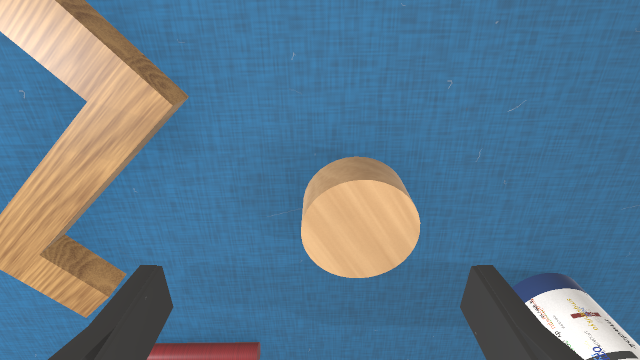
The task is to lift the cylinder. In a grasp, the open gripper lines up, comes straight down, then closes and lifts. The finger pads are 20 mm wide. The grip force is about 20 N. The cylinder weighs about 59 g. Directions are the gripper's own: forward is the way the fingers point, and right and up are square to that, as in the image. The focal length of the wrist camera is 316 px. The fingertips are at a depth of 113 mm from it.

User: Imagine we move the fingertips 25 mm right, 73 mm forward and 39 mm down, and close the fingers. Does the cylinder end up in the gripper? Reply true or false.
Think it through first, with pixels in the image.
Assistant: Open fingertips: (272, 245) and (442, 245)
Their height above the table: 13 mm
Way in: clear.
The fingers overlap it by 18 mm from their tips.
Width at the pads: 58 mm
Once gripped, the pads press on it about 25° from head-on.
Weight: about 59 g
Center of mass: (357, 217), 23 mm horizontally from the middle of where it's gripped
The pads can hold that.
Answer: true

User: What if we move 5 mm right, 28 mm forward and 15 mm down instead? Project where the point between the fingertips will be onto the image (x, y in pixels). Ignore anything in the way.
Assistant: (327, 265)

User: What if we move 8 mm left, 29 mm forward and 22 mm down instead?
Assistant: (300, 274)

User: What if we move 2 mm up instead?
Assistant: (317, 281)

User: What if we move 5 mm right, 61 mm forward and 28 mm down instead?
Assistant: (326, 243)
